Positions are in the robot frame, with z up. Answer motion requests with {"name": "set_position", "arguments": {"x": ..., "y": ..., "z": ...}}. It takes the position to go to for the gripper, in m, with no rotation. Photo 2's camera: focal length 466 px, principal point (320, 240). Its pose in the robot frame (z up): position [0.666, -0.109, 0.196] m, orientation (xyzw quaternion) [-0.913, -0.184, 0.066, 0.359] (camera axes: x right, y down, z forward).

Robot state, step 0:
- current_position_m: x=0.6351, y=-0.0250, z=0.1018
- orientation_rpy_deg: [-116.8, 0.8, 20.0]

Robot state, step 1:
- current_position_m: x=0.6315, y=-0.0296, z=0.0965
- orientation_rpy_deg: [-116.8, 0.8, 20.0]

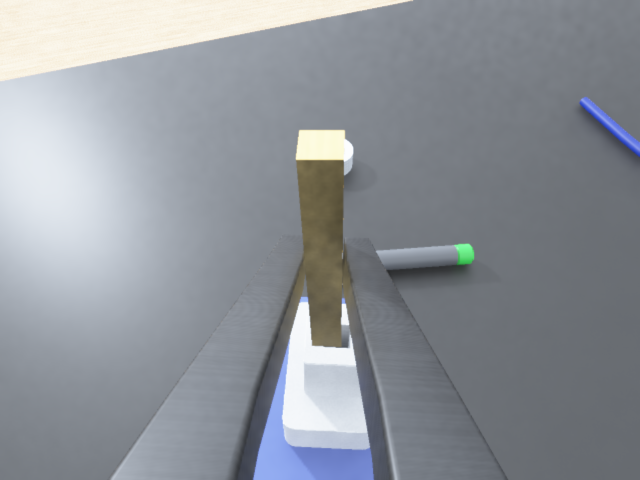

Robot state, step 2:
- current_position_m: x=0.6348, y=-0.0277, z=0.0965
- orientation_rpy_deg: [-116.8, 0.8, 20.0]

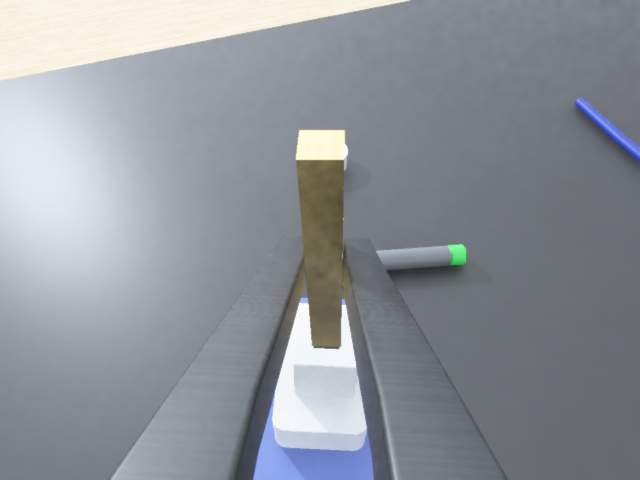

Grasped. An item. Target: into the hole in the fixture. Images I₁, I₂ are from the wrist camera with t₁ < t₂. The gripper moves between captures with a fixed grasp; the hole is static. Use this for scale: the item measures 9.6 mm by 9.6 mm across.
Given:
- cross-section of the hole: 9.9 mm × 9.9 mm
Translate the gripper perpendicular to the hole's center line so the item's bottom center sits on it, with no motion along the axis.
{"name": "set_position", "arguments": {"x": 0.6323, "y": -0.0207, "z": 0.0965}}
